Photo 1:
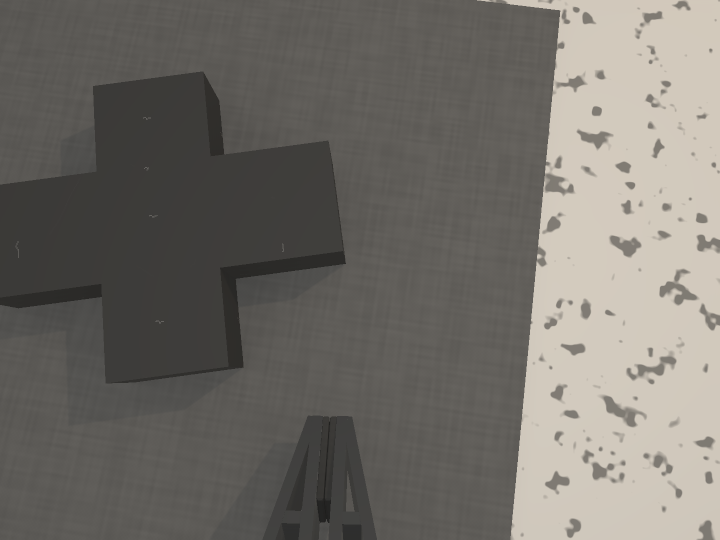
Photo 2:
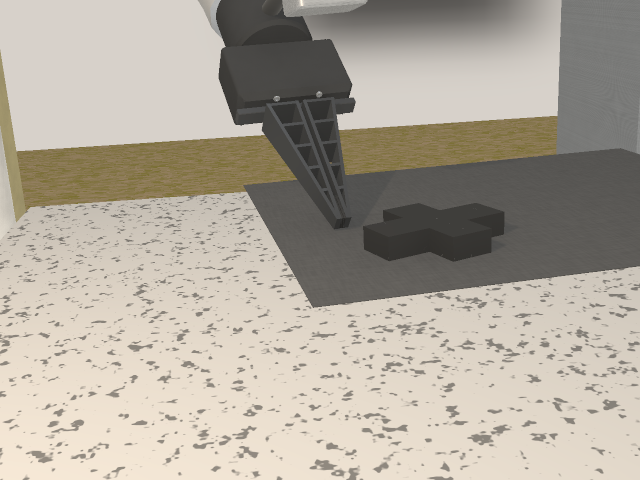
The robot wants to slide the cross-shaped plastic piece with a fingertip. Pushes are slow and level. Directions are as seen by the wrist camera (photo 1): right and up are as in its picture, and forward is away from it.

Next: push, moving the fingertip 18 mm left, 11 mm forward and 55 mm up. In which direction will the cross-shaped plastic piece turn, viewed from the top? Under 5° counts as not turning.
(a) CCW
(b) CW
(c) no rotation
a
